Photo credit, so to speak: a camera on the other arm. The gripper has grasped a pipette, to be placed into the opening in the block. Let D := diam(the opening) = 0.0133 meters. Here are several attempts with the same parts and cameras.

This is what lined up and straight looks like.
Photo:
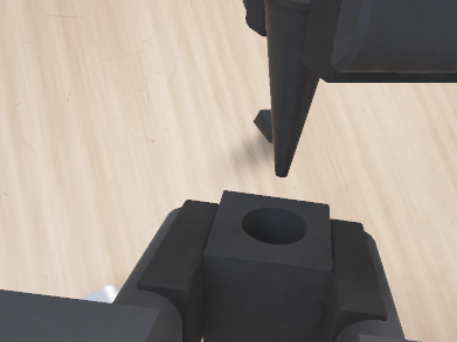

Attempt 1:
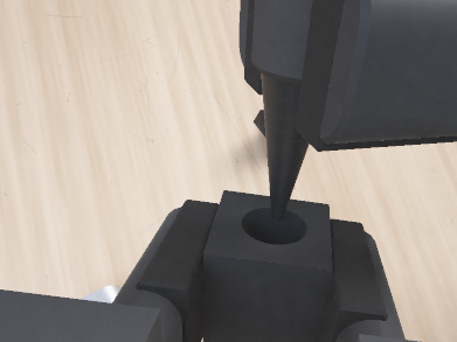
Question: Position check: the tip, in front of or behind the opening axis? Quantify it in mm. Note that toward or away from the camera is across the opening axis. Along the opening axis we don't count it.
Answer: 0.0 mm
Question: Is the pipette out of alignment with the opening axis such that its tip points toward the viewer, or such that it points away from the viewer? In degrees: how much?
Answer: 0 deg
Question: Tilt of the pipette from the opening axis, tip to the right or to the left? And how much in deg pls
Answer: 0 deg

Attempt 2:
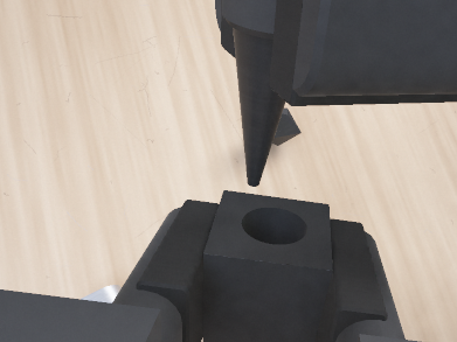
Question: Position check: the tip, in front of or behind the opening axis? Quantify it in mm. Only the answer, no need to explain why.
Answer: 2.7 mm behind
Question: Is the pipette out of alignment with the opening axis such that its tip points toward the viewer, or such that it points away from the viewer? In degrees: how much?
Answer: 3 deg away
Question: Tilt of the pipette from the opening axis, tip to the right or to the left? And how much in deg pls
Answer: 1 deg left

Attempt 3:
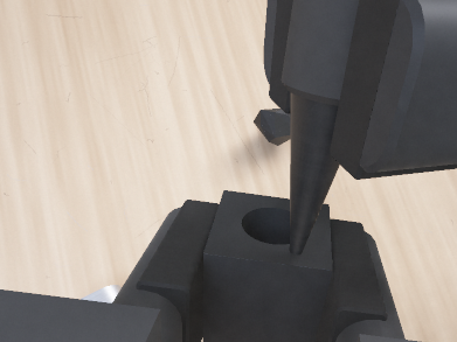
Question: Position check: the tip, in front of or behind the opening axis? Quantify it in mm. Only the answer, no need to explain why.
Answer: 9.3 mm in front
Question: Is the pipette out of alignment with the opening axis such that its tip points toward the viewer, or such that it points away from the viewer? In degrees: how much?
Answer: 7 deg toward
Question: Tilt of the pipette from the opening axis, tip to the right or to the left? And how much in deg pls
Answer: 2 deg left

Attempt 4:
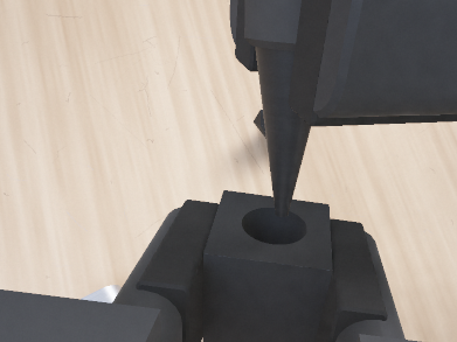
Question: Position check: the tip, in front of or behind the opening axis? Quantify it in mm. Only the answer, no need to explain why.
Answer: 5.1 mm in front
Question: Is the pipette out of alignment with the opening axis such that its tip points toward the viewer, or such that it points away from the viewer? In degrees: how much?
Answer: 8 deg toward
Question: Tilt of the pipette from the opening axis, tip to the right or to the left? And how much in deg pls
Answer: 4 deg right

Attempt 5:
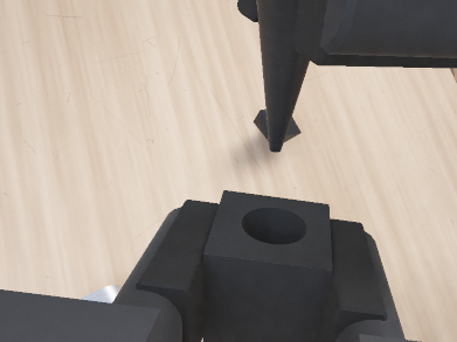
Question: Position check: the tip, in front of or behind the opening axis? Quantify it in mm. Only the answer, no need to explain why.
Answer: 6.2 mm behind
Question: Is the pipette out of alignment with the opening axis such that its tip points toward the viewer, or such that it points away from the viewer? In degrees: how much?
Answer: 7 deg away
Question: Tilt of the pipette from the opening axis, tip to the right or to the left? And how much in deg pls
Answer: 0 deg

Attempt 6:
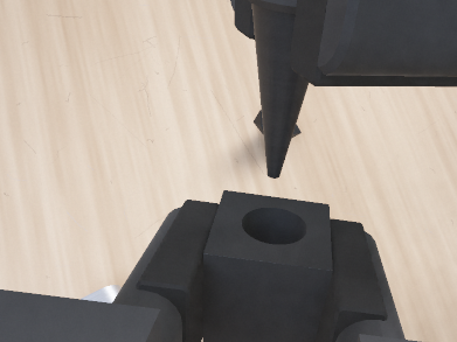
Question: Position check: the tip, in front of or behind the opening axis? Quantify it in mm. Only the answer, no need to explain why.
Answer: 0.7 mm in front
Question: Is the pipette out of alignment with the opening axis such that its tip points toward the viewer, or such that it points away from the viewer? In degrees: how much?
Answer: 2 deg away
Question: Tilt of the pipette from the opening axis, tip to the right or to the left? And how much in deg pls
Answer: 1 deg right

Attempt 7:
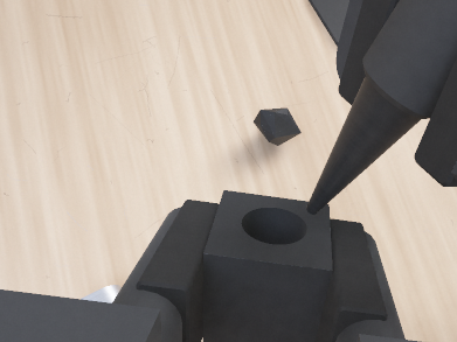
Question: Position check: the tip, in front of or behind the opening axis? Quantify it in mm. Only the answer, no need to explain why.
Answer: 1.5 mm behind
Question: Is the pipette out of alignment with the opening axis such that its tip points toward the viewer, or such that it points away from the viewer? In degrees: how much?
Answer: 7 deg away
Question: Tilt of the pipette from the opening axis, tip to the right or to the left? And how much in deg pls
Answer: 21 deg left
